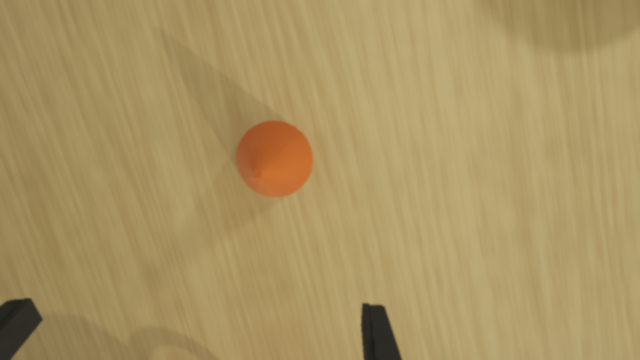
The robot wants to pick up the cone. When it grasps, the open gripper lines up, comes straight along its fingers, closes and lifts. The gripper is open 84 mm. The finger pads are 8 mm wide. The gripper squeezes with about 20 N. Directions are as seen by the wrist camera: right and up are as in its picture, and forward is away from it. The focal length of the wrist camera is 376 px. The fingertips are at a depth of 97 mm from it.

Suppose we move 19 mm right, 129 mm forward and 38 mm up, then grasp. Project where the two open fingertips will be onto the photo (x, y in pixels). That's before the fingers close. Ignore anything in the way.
(229, 172) and (369, 172)

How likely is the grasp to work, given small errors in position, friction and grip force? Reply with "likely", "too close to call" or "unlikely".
too close to call

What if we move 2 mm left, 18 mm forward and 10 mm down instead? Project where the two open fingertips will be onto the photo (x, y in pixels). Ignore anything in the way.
(76, 320) and (347, 324)
